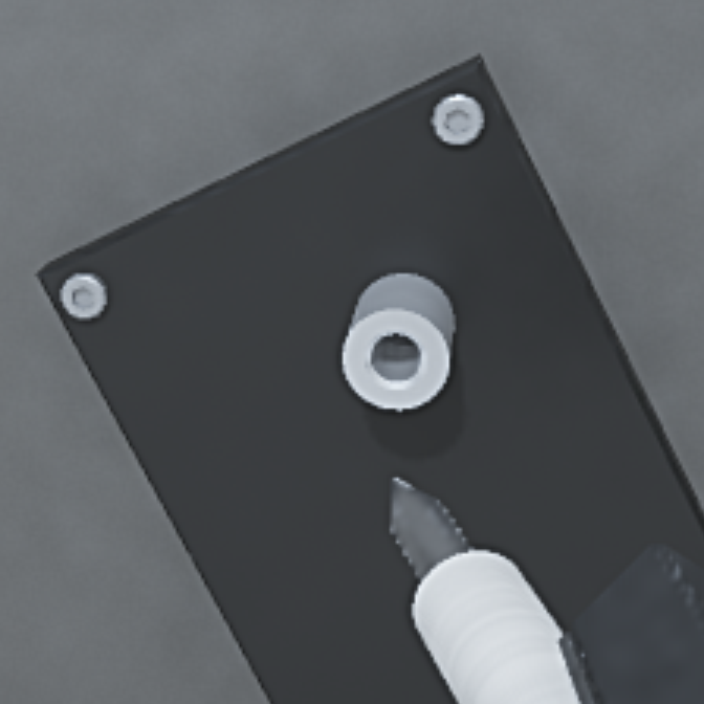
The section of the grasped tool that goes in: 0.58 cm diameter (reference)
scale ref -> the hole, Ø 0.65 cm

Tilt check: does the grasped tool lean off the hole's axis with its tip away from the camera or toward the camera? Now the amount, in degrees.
Toward, 1°

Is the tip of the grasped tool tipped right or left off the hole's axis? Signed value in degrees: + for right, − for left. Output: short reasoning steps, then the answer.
Tip at [394, 481]
30 mm back along its center line: [493, 640]
If it were straight, that would be at [369, 618]
The difference has a component of 127.0 px right
At about 11.84 px/mm, that's 127.0 / 11.84 = 10.7 mm
Its tail end leans asin(10.7 / 30) = 21° that way, so its tip points left
Answer: -21

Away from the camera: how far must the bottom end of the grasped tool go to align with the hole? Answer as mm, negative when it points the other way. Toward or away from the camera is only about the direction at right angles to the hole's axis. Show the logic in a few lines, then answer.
Tip at [394, 481], hole at [395, 359]
Gap along the axis ≈ 40.4 mm
Pushed straight in, it lands at [416, 354]
Its miss has a component of 9.1 px toward the camera
Scale that way ≈ 7.46 px/mm
Offset = 9.1 / 7.46 = 1.2 mm
Answer: 1.2

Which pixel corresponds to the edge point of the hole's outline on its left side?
[370, 354]

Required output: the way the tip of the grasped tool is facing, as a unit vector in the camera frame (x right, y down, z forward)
[-0.14, -0.34, 0.93]

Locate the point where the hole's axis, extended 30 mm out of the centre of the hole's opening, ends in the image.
[376, 449]

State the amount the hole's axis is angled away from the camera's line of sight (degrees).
19°

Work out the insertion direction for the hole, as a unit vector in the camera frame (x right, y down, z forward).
[0.22, -0.27, 0.94]

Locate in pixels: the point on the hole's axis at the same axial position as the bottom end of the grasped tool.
[368, 486]
